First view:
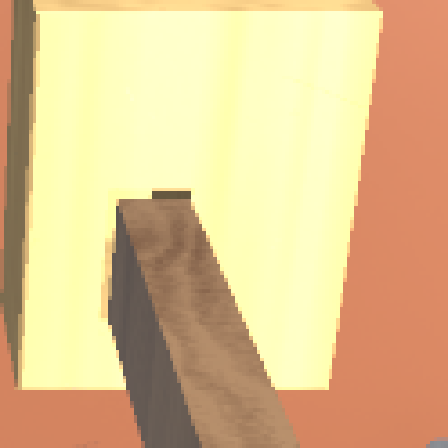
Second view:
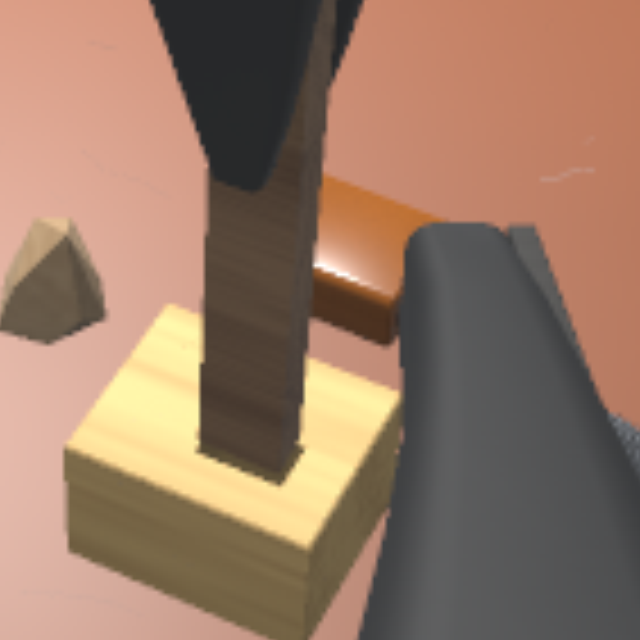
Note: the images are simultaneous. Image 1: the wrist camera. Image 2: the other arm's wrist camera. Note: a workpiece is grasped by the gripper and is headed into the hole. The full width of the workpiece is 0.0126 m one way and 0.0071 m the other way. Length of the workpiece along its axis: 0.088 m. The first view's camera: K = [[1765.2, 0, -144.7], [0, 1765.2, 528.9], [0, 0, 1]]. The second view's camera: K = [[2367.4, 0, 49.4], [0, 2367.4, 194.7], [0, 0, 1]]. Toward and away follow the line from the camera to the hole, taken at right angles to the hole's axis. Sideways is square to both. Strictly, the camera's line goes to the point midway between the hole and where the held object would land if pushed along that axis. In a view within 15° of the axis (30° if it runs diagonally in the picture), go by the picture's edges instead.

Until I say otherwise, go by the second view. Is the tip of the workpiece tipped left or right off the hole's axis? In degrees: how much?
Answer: Left, 1°
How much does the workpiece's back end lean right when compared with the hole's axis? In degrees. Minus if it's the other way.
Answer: 1
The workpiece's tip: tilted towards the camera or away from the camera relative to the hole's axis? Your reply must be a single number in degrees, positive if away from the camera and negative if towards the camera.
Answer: 1
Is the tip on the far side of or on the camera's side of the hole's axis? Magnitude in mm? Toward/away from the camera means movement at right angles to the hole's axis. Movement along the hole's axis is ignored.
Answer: Far side, 0.1 mm
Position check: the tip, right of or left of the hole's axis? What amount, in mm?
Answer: Left, 0.2 mm
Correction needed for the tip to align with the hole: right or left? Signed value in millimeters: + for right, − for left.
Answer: 0.2
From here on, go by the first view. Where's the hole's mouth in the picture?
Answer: [145, 255]
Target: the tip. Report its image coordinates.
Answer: [148, 260]
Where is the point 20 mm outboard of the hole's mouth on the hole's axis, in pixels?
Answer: [177, 335]
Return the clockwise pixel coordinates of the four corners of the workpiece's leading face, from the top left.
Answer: [117, 198], [190, 198], [178, 319], [107, 319]
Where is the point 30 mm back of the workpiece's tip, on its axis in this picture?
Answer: [196, 395]
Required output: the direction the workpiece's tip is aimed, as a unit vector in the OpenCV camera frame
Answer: [0.01, -0.51, 0.86]
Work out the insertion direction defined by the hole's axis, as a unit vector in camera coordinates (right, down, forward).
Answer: [0.00, -0.49, 0.87]
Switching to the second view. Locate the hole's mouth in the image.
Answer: [250, 449]
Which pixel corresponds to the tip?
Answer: [249, 440]
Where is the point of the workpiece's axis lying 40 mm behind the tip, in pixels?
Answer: [260, 245]
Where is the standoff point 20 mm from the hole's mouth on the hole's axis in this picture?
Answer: [254, 355]
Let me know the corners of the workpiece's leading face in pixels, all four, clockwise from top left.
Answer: [220, 407], [300, 440], [278, 474], [198, 440]
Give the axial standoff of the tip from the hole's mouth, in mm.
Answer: 1.9 mm
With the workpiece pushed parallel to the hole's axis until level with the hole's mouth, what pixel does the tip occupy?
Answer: [248, 449]
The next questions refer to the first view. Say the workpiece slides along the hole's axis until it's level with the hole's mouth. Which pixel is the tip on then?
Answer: [145, 253]
